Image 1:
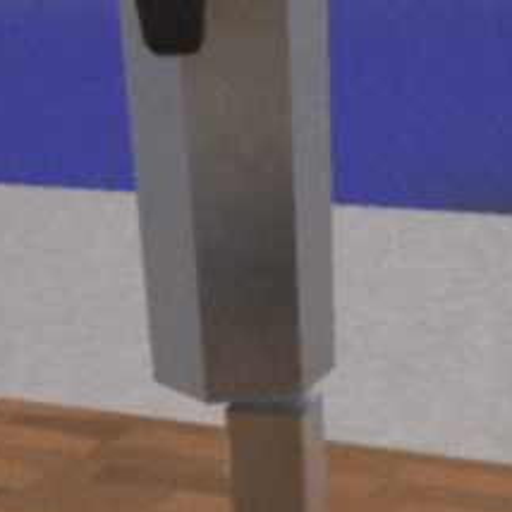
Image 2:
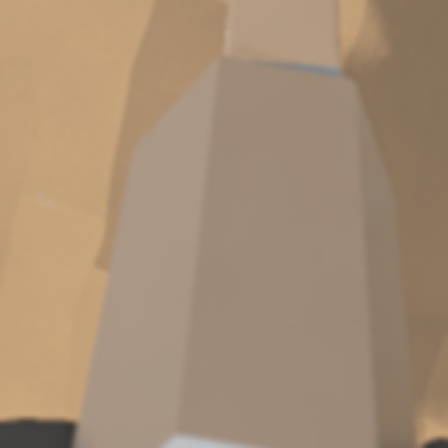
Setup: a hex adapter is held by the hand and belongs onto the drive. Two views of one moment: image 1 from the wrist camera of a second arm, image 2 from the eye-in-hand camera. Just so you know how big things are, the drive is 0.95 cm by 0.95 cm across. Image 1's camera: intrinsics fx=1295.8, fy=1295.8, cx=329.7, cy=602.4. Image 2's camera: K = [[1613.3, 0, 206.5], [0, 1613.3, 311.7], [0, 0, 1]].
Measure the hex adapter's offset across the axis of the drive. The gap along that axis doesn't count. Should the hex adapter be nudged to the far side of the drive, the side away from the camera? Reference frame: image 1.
No

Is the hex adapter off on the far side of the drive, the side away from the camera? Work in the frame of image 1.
Yes

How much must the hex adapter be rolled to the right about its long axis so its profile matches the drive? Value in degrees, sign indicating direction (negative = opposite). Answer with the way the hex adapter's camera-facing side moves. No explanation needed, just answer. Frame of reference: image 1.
6.7

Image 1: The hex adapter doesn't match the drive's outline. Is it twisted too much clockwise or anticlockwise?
clockwise
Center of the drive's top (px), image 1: [274, 400]
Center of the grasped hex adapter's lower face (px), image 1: [245, 375]
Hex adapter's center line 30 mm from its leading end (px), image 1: [229, 100]
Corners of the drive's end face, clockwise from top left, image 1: [247, 384], [324, 389], [303, 416], [222, 411]
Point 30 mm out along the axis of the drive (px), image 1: [261, 127]
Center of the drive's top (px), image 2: [278, 117]
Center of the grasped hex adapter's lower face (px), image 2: [264, 170]
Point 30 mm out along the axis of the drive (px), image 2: [271, 316]
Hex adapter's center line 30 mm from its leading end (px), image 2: [254, 382]
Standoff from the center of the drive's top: 2.5 mm
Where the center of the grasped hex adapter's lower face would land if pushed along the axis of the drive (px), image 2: [264, 156]
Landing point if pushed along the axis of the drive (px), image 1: [246, 396]

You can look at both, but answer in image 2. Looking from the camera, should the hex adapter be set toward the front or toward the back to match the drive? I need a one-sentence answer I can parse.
It should be set toward the front.

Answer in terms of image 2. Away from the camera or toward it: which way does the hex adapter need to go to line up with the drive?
toward
